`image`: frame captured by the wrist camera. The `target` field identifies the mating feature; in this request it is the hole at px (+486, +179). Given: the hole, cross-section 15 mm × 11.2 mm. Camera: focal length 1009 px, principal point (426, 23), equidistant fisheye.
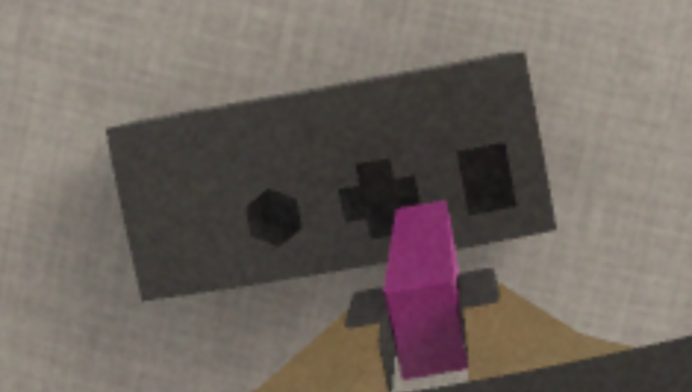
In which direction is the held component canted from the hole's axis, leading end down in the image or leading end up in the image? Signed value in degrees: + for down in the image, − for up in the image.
-1
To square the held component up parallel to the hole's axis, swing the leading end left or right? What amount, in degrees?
left, 1°
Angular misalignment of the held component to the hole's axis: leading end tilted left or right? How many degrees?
right, 1°
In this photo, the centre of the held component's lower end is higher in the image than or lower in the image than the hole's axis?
lower
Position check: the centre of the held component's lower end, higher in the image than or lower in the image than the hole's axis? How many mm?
lower, 10.1 mm
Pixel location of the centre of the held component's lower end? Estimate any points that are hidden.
(427, 237)
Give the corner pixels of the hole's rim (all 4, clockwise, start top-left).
(456, 151), (505, 142), (517, 206), (468, 216)
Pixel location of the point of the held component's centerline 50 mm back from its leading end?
(427, 301)
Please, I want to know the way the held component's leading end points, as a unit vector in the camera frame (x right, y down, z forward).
[0.00, 0.00, 1.00]
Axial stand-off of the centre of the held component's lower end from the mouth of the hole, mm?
Can't tell exactly from nearly end-on: probably 11 to 35 mm. A look from the side would settle it.
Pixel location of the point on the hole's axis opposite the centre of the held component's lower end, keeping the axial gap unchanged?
(492, 189)
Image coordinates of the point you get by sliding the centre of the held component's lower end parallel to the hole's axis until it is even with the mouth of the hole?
(426, 223)
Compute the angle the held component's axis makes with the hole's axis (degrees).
1°
